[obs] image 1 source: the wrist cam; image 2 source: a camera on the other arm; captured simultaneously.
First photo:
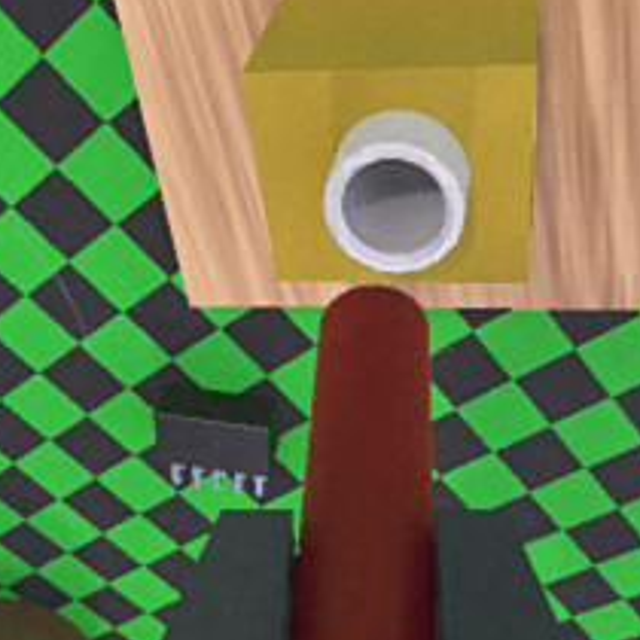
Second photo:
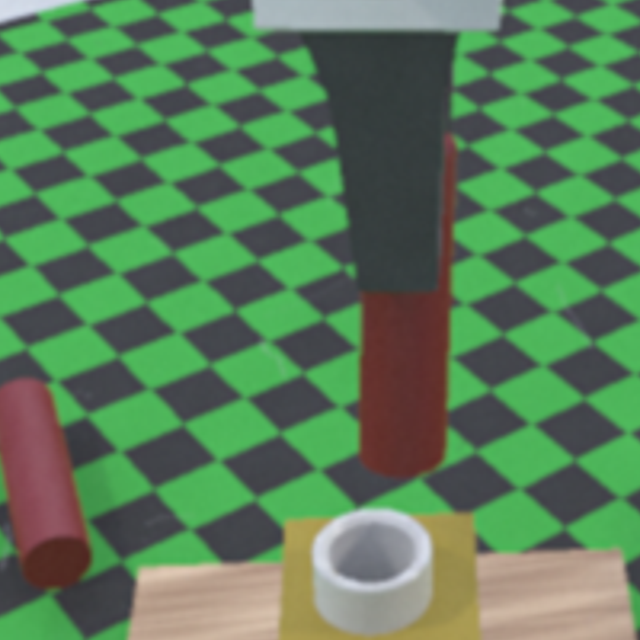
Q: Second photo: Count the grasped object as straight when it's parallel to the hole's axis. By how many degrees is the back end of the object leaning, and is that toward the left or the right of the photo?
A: 2°, toward the right.

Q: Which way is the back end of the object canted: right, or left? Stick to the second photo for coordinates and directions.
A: It's canted right.

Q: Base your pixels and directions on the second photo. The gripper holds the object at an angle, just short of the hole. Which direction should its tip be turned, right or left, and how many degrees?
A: Right, 2 degrees

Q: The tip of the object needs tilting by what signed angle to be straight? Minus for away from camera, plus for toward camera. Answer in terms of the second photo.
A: -6°

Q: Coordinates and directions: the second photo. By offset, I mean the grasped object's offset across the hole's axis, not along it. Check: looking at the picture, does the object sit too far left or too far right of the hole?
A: Too far right

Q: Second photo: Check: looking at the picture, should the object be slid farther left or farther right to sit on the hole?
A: Farther left

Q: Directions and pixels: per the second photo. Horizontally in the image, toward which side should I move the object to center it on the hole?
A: The left.
